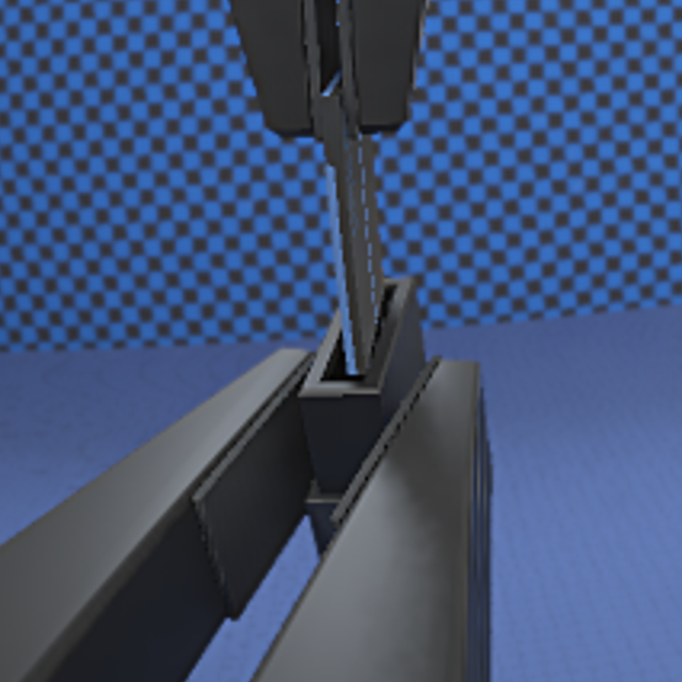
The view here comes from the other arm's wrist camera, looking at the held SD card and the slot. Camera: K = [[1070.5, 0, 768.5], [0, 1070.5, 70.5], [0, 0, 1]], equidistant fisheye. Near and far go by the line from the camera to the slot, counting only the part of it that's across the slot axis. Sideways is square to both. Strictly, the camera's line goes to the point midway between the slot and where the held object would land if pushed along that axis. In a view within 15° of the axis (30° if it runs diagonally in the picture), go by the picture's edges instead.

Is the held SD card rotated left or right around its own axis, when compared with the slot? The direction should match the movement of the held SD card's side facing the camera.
Right

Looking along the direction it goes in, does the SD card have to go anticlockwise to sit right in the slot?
No
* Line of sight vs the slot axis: 64 degrees
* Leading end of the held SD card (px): [368, 328]
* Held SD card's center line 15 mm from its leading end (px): [356, 212]

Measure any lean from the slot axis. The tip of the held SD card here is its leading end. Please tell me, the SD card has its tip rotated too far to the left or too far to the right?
Too far to the left.

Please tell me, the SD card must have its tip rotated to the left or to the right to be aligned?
To the right.
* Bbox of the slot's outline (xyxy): [325, 284, 393, 379]
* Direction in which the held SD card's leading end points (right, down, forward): [-0.03, 0.98, 0.22]
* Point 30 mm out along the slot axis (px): [333, 88]
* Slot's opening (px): [362, 328]
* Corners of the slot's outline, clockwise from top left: [364, 285], [393, 284], [359, 379], [325, 379]
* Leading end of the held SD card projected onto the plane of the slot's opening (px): [368, 329]
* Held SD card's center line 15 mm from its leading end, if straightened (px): [352, 213]
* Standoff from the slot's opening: 0.2 mm
